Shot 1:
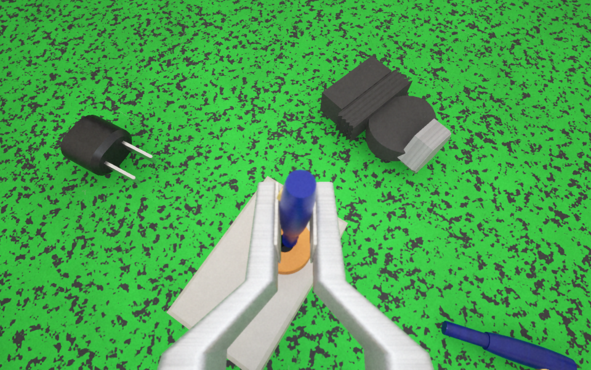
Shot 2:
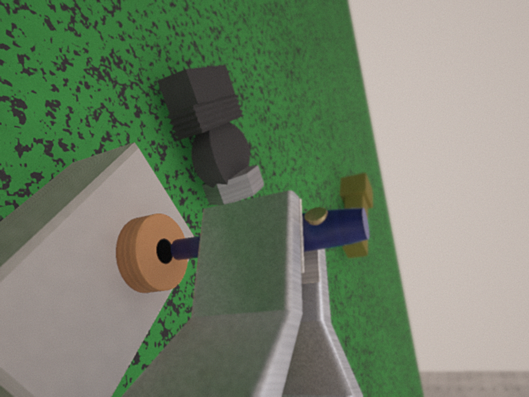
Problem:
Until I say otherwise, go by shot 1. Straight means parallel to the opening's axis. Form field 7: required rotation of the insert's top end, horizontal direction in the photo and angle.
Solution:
Left, 4°

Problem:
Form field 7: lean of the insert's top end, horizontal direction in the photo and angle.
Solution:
Right, 4°

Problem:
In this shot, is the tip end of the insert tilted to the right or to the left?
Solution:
It's tilted to the left.

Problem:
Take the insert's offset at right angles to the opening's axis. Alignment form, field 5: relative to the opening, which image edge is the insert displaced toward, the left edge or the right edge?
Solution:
Right edge

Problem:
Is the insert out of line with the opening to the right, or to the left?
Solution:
right
